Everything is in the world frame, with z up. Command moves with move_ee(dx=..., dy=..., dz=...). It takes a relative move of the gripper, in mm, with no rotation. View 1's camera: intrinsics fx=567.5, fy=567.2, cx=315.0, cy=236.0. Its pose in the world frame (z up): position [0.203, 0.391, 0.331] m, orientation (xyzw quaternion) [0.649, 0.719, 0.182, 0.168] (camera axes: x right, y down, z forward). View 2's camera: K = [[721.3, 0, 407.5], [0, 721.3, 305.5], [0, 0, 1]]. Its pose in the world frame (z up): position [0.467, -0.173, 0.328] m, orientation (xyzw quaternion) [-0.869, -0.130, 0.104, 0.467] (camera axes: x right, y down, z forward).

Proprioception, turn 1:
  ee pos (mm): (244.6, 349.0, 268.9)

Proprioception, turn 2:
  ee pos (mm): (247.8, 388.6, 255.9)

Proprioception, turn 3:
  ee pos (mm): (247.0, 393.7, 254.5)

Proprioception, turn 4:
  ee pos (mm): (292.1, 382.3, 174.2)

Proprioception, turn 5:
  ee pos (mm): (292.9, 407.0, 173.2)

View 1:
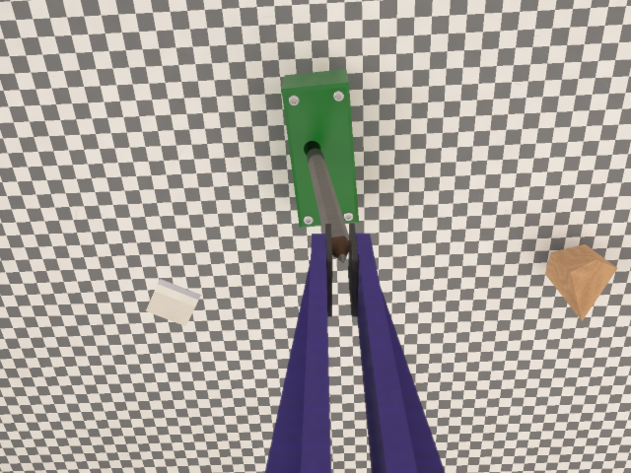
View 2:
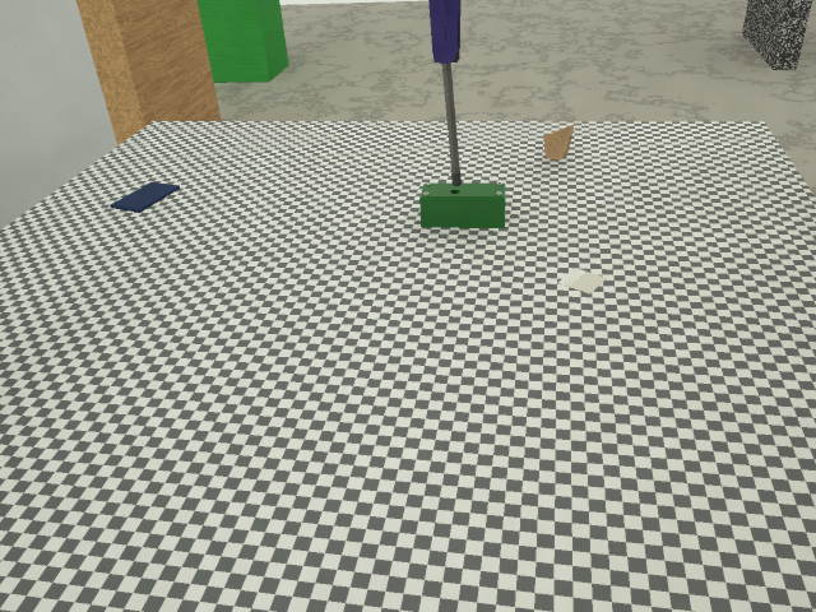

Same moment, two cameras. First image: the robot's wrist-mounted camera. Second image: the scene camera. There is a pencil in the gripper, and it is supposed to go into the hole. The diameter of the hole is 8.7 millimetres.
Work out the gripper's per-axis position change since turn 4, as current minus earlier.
(0.8, 24.7, -1.0)

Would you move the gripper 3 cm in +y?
move_ee(dx=0.0, dy=30.0, dz=0.0)

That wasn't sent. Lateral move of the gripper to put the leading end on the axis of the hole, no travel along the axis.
move_ee(dx=-1.3, dy=-1.5, dz=0.0)
